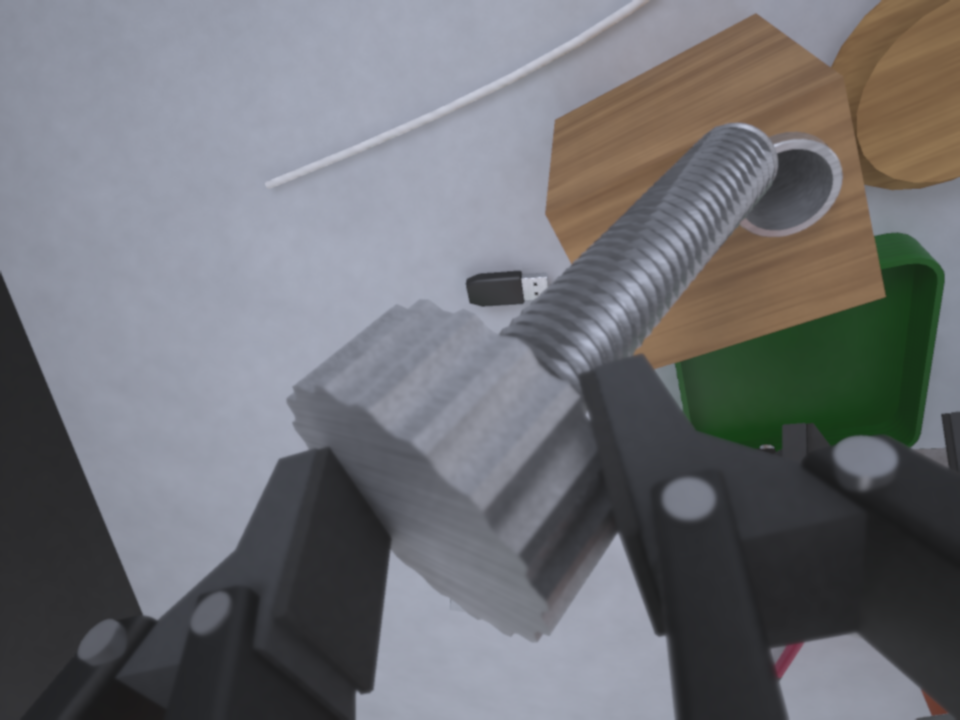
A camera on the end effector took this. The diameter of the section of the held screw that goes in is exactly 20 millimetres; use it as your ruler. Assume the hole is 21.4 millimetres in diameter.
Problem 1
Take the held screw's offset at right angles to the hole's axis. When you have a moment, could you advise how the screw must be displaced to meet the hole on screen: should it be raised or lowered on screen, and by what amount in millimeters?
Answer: Lowered, 8.6 mm
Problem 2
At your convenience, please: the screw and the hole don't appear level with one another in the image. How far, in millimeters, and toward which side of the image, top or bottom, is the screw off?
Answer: Toward the top, 8.6 mm
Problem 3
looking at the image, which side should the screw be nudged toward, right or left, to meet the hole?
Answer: right
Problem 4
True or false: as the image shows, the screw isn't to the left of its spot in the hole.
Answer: False
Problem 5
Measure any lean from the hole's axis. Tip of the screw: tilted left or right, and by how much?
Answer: Right by 31°
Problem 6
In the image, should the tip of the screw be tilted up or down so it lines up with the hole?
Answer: down
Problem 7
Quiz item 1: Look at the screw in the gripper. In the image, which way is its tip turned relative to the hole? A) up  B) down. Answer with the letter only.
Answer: A
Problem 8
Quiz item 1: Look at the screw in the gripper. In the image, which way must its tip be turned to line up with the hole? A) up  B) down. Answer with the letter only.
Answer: B
